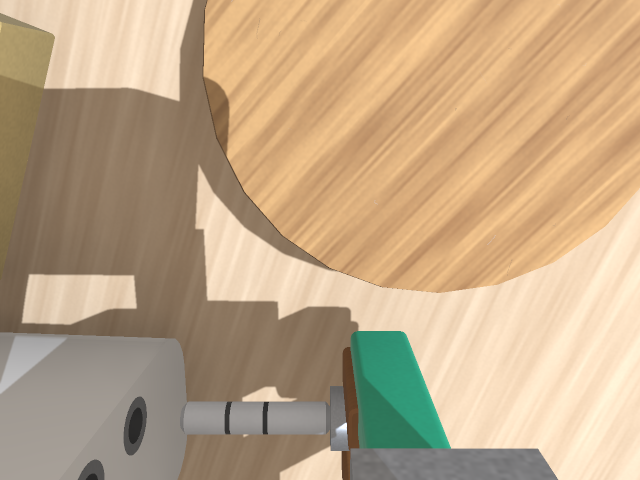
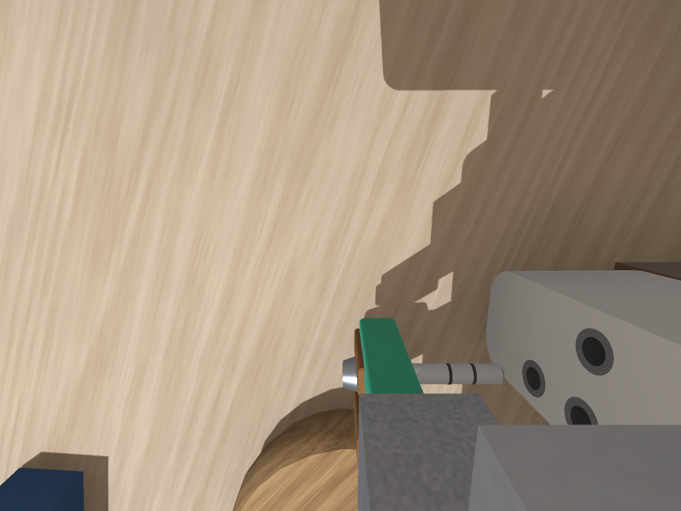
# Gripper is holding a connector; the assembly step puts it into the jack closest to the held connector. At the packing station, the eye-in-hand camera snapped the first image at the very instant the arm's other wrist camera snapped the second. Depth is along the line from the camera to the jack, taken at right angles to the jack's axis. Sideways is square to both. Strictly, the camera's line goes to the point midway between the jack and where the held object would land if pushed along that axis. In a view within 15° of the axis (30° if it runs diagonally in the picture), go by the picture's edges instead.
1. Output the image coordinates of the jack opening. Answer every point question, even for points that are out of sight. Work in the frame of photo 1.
[135, 425]
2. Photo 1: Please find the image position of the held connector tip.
[182, 417]
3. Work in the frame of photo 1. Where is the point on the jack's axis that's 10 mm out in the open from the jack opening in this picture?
[185, 427]
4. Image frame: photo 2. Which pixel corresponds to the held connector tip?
[501, 373]
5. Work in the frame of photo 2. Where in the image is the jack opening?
[533, 378]
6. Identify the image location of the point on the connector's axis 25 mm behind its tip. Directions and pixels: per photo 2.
[422, 373]
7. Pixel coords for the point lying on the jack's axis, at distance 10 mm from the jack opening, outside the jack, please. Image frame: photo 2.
[502, 379]
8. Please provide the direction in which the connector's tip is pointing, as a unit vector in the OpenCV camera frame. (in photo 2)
[1.00, 0.00, 0.00]
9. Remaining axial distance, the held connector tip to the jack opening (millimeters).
8.6 mm
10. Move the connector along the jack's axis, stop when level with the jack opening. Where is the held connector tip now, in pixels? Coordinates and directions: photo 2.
[527, 373]
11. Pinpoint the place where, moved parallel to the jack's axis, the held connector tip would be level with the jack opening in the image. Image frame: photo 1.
[141, 416]
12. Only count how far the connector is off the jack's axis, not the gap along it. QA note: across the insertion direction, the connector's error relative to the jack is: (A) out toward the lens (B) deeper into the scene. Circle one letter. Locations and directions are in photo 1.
B
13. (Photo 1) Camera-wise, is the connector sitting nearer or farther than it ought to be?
farther
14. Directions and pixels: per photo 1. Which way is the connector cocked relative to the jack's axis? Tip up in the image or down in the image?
down
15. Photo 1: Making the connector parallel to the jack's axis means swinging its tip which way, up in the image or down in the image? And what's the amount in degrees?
2.5° up
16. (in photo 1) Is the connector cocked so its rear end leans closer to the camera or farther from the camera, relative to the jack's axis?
farther
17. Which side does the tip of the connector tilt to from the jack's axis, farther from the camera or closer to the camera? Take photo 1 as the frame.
closer
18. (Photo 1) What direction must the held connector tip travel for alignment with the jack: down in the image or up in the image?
down
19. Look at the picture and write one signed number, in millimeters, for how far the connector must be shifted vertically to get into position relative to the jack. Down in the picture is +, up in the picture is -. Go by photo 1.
+1.8 mm
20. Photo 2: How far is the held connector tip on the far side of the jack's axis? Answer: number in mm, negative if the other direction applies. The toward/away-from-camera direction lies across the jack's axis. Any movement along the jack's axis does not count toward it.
2.7
